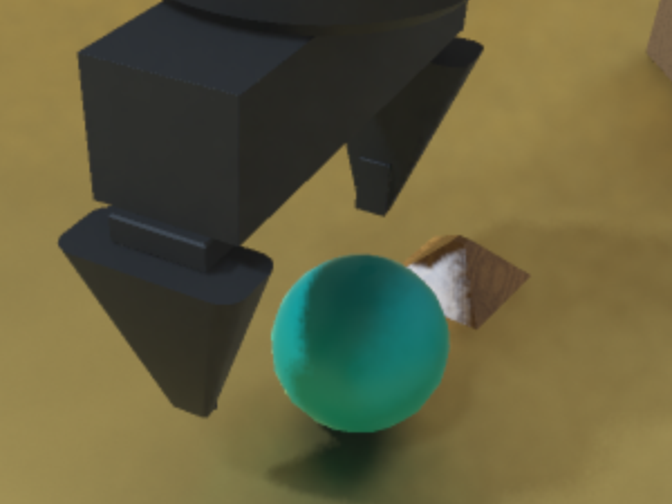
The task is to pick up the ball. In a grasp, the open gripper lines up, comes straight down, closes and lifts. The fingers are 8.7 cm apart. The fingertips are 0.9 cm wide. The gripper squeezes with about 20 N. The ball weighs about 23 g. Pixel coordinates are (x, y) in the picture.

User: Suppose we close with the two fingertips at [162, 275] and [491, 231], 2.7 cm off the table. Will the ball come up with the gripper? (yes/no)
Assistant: no
